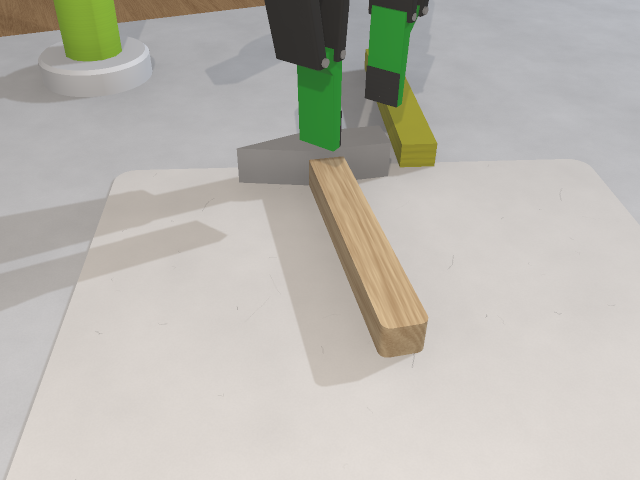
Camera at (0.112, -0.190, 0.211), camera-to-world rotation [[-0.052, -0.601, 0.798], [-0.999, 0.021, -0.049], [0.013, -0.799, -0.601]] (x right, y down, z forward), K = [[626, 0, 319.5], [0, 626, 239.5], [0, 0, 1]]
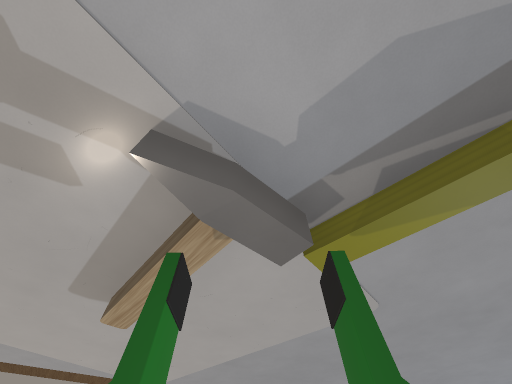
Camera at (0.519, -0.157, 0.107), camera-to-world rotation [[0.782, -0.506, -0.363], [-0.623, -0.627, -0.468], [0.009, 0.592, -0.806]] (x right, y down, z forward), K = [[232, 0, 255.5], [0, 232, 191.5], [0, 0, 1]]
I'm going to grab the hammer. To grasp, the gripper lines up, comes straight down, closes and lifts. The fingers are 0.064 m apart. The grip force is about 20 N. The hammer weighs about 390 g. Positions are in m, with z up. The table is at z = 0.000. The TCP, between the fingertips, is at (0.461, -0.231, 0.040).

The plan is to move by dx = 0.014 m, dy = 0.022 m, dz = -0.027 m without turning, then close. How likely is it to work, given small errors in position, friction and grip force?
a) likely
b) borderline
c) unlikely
c

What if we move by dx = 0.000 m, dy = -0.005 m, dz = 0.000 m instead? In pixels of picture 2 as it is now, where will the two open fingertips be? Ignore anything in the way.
(196, 274) and (328, 272)

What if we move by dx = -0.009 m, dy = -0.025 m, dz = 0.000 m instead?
(212, 297) and (331, 296)

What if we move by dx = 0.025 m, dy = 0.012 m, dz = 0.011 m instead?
(201, 253) and (373, 251)

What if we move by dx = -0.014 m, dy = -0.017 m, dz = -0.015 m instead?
(200, 269) and (310, 268)
